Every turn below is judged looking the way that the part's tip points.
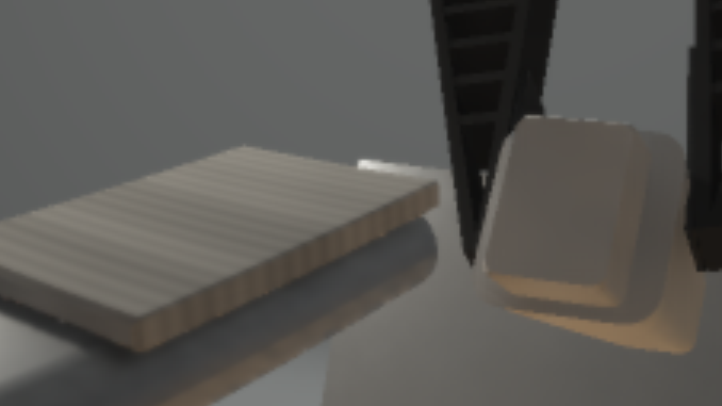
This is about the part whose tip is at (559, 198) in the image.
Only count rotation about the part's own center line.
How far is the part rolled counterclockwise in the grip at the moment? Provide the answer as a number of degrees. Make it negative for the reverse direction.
12.4

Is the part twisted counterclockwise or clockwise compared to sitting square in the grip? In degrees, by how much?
counterclockwise, 12.4°
